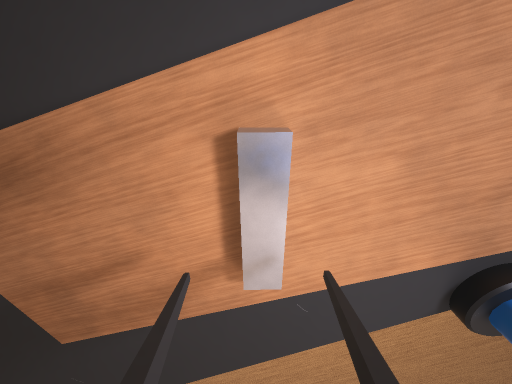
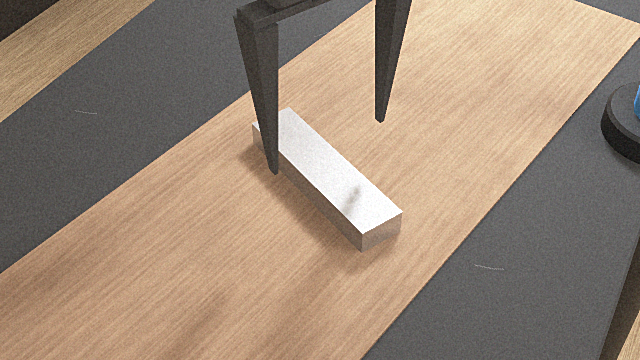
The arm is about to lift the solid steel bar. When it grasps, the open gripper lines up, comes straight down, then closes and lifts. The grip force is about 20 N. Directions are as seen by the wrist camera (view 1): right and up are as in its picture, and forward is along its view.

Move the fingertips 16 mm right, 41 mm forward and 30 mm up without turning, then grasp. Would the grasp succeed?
Yes

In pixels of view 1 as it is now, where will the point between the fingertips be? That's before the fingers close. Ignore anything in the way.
[274, 220]

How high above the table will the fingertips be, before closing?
5 mm

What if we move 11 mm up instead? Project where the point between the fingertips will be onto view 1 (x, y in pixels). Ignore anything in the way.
[256, 257]

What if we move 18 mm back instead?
[256, 287]

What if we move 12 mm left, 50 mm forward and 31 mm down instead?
[243, 285]

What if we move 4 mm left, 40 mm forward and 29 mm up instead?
[251, 222]
